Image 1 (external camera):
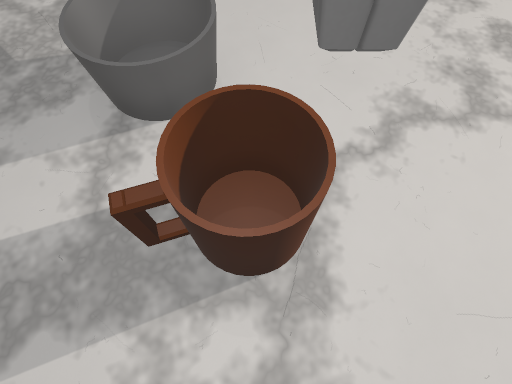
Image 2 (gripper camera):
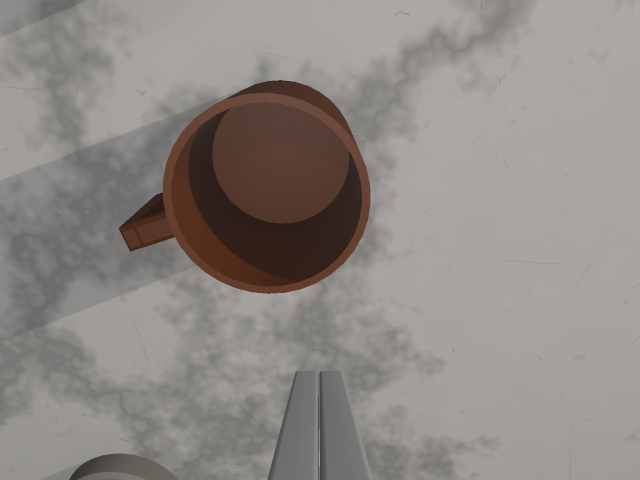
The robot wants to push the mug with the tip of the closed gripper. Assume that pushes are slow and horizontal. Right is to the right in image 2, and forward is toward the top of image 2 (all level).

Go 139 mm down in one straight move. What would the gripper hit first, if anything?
The mug
